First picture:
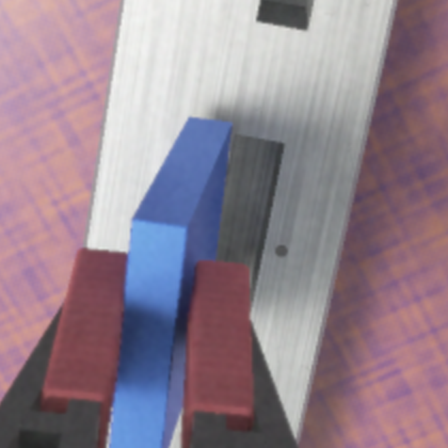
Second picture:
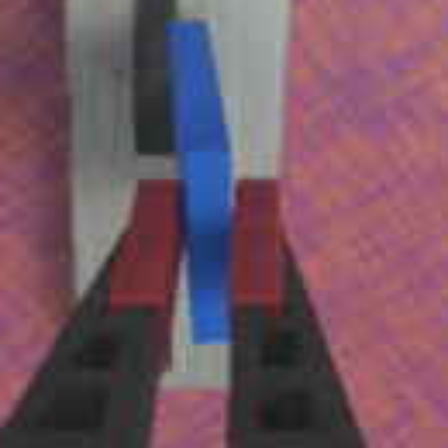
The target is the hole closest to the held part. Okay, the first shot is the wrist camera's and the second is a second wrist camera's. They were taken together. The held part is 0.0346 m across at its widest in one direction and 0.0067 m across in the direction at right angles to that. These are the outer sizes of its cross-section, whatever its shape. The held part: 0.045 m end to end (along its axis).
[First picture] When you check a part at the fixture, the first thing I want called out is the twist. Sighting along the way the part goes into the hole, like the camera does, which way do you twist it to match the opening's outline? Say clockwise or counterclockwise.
clockwise

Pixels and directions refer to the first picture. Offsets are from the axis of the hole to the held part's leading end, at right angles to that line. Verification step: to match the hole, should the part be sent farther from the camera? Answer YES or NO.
YES

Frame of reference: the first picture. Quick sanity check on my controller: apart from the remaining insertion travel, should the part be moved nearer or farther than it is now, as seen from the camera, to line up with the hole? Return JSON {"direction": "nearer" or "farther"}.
{"direction": "farther"}

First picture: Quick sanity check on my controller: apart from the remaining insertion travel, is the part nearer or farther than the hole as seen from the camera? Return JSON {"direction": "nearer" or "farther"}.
{"direction": "nearer"}

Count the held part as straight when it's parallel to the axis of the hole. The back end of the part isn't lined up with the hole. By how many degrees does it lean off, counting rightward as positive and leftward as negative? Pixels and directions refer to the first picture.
-4°

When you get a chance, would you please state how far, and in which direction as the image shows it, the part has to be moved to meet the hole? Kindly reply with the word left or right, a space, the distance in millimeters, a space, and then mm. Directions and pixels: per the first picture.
right 7 mm

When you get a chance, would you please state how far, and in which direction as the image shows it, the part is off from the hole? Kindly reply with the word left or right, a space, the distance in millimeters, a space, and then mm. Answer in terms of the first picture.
left 7 mm

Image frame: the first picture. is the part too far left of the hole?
yes
